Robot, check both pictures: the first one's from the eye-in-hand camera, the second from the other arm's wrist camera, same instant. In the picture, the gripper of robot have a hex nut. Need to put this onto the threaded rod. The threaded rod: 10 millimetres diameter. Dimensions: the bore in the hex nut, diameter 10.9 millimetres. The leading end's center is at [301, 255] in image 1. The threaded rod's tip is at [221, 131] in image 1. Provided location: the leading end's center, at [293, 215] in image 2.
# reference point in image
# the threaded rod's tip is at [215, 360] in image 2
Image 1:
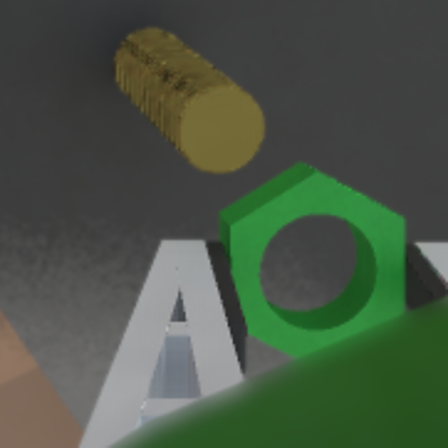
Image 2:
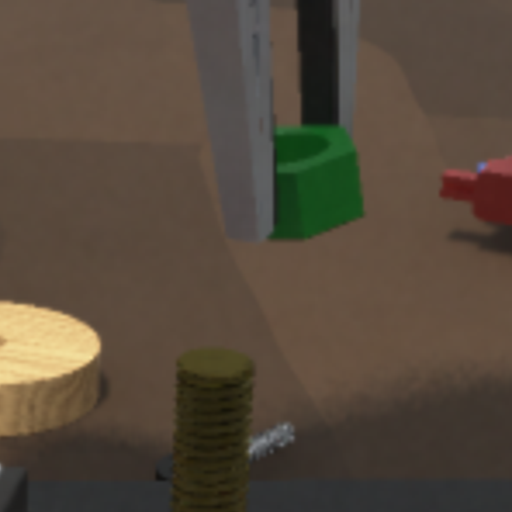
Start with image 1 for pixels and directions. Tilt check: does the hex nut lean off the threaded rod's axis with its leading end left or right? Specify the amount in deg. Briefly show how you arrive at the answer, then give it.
Leading end at [301, 255]
10 mm back along its center line: [321, 275]
If it were straight, that would be at [334, 290]
The difference has a component of 13.3 px left
At about 10.59 px/mm, that's 13.3 / 10.59 = 1.3 mm
Its back end leans asin(1.3 / 10) = 7° that way, so its leading end points right
Final answer: right, 7°

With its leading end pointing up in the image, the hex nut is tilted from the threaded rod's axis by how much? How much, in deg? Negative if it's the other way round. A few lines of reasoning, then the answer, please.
Leading end at [301, 255]
10 mm back along its center line: [321, 275]
If it were straight, that would be at [334, 290]
The difference has a component of 14.9 px up in the image
At about 10.42 px/mm, that's 14.9 / 10.42 = 1.4 mm
Its back end leans asin(1.4 / 10) = 8° that way, so its leading end points down in the image
Final answer: -8

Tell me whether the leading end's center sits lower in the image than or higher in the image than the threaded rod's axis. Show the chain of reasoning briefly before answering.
Leading end at [301, 255], threaded rod at [221, 131]
Gap along the axis ≈ 19.4 mm
Pushed straight on, it lands at [246, 200]
Its miss has a component of 70.9 px down in the image
Scale that way ≈ 8.94 px/mm
Offset = 70.9 / 8.94 = 7.9 mm
Final answer: lower

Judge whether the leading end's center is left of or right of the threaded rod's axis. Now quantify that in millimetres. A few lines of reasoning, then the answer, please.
Leading end at [301, 255], threaded rod at [221, 131]
Gap along the axis ≈ 19.4 mm
Pushed straight on, it lands at [246, 200]
Its miss has a component of 27.0 px right
Scale that way ≈ 8.97 px/mm
Offset = 27.0 / 8.97 = 3.0 mm
Final answer: right, 3.0 mm

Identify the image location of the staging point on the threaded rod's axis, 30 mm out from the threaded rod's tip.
[308, 210]

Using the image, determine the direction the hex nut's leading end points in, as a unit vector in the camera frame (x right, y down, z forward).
[-0.05, -0.15, 0.99]

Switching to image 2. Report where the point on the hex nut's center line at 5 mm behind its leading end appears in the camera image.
[287, 176]

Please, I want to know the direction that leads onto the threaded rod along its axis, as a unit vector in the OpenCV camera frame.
[-0.07, 0.92, 0.38]

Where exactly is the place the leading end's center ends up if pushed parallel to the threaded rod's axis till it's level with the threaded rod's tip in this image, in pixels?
[284, 365]
